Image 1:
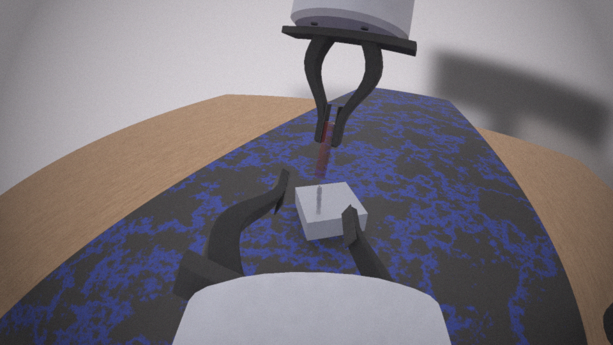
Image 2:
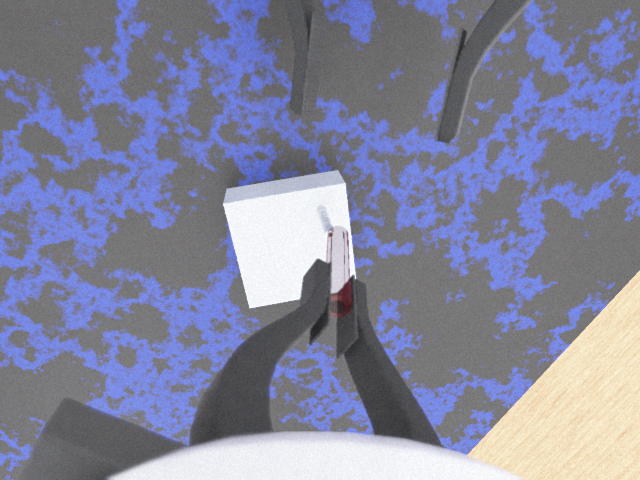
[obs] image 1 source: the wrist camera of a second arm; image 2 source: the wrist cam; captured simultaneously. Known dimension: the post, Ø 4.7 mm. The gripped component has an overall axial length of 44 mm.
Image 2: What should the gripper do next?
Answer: Tilt the gripped component's back end 10 deg right, pivoting on its leading end. Move the gripped component 3 mm left and 5 mm to the far side. Then slide it straight on.
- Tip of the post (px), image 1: (319, 186)
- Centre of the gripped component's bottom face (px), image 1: (319, 176)
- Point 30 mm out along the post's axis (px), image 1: (320, 153)
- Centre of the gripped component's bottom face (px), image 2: (337, 234)
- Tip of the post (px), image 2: (330, 234)
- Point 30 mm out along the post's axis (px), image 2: (342, 270)
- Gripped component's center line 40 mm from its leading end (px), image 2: (337, 299)
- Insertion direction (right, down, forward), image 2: [-0.12, -0.43, 0.89]
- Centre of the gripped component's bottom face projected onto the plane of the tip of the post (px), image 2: (332, 221)
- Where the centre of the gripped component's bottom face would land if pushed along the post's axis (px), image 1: (319, 189)
